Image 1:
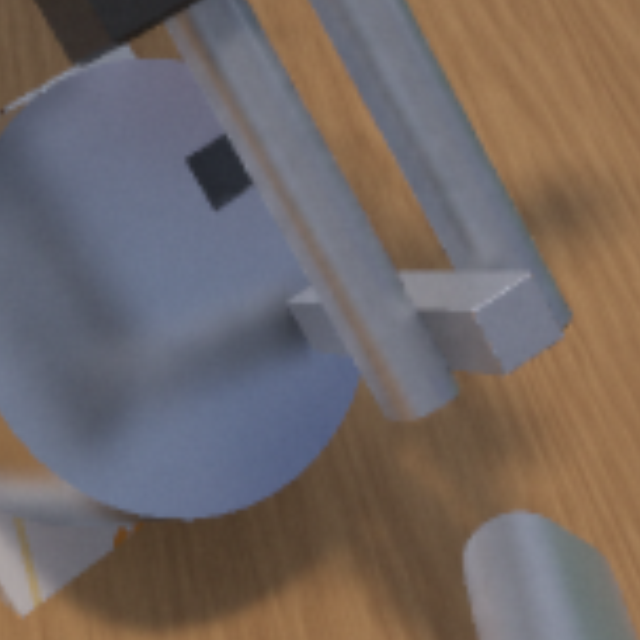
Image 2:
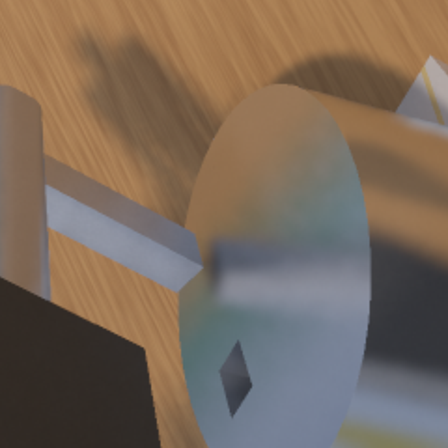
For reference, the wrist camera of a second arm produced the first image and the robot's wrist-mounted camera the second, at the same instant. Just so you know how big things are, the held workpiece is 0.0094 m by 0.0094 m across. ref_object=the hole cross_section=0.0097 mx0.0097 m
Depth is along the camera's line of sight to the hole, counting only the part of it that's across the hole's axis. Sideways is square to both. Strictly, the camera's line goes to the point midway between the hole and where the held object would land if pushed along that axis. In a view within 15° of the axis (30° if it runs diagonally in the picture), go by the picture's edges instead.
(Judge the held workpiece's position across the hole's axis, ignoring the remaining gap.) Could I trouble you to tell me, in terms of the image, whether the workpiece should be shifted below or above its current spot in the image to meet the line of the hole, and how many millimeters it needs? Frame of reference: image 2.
Below, 19.2 mm
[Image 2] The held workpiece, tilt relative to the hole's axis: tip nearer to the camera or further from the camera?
further
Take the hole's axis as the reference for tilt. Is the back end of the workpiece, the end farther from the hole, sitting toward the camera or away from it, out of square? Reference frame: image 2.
Toward the camera
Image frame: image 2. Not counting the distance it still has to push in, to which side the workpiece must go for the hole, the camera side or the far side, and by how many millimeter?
To the camera side, 19.8 mm.
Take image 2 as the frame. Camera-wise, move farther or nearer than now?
Nearer
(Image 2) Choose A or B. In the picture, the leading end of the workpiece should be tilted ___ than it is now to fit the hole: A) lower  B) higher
B
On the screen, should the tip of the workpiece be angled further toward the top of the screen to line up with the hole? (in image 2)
Yes
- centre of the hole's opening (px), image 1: (221, 171)
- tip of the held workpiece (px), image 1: (323, 311)
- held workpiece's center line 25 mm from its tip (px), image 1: (378, 315)
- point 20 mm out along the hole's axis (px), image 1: (286, 144)
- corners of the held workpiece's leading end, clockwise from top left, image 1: (285, 301), (333, 271), (360, 321), (313, 351)
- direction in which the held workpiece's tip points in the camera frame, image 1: [-0.28, -0.07, 0.96]
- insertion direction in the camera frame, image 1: [-0.49, 0.09, 0.87]
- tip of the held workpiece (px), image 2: (186, 263)
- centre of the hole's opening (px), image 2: (235, 378)
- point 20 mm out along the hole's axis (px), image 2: (138, 357)
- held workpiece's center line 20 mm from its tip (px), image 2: (115, 225)
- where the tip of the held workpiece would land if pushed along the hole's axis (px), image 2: (200, 266)
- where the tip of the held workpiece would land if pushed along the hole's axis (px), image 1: (312, 314)
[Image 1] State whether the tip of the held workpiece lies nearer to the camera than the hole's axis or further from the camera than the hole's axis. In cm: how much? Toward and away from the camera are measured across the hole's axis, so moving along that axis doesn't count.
0.82 cm further
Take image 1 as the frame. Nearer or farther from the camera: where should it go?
nearer
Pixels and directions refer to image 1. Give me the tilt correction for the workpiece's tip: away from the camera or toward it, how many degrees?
Toward the camera, 15°
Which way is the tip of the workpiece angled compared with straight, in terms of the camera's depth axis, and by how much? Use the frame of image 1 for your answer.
Away from the camera, 15°
